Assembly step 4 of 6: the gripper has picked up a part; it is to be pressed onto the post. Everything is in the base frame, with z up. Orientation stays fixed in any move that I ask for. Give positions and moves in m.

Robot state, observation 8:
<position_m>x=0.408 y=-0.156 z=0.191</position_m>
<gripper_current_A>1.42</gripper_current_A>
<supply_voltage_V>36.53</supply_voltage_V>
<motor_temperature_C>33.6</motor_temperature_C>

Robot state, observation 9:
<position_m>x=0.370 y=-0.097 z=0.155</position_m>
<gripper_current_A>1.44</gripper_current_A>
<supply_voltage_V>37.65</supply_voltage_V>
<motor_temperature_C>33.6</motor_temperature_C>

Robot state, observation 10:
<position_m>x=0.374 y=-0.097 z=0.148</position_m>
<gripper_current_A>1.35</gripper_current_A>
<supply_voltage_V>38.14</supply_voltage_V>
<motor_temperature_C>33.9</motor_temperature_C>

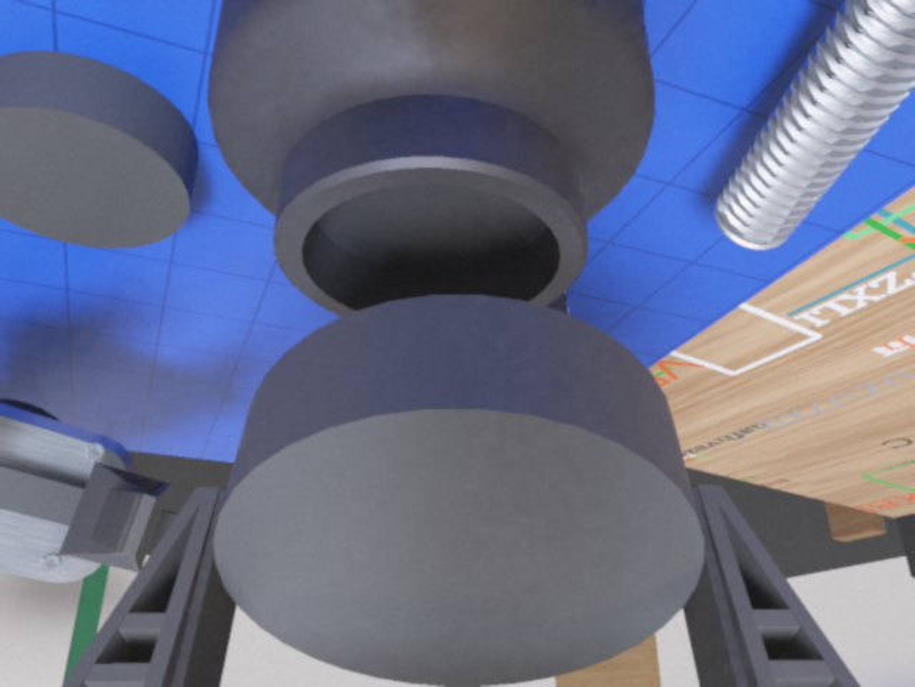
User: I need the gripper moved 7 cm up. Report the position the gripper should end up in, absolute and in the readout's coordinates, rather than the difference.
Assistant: x=0.374 y=-0.097 z=0.218
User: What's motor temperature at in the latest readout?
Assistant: 33.9 C
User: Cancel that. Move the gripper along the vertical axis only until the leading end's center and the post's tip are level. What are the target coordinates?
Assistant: x=0.374 y=-0.097 z=0.115
